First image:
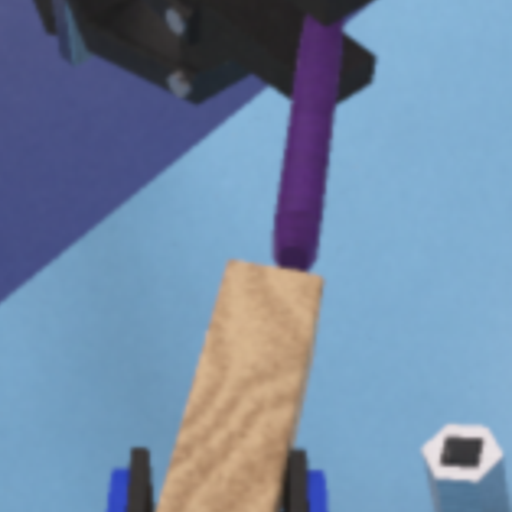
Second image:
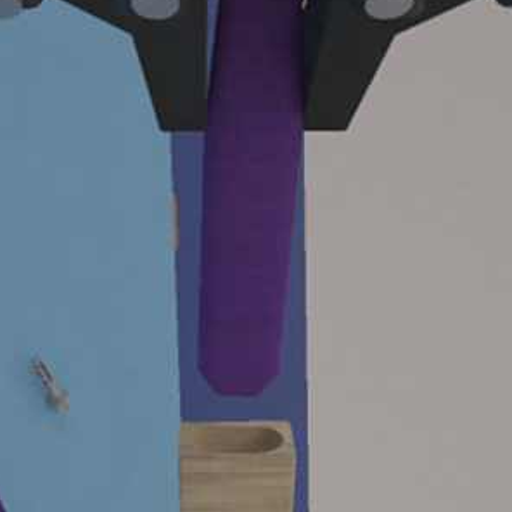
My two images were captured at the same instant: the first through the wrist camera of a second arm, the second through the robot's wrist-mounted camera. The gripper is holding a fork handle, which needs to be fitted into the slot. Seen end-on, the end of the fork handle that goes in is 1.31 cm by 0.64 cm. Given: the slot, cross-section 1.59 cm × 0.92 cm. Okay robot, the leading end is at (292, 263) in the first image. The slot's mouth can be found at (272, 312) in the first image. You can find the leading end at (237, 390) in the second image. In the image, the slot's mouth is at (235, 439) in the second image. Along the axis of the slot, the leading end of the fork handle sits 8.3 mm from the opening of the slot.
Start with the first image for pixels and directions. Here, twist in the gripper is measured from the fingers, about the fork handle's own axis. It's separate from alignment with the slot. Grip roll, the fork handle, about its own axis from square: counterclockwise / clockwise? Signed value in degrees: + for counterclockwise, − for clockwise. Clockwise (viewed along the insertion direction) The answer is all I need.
0
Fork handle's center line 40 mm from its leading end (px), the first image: (320, 55)

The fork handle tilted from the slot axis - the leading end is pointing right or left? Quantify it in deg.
Right, 5 degrees

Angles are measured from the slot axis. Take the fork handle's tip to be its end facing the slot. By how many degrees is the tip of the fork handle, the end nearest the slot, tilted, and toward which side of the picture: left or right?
5° to the right
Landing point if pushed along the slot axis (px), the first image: (281, 312)

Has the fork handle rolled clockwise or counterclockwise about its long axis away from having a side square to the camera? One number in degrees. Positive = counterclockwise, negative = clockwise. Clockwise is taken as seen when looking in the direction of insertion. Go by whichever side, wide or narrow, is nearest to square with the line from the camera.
-1
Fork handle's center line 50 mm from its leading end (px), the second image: (259, 34)

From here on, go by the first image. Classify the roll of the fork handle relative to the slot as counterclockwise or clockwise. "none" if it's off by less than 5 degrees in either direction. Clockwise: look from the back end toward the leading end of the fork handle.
none

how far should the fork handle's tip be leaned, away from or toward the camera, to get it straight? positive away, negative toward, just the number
-2°
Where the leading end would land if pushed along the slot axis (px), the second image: (236, 435)
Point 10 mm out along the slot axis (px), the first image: (286, 253)
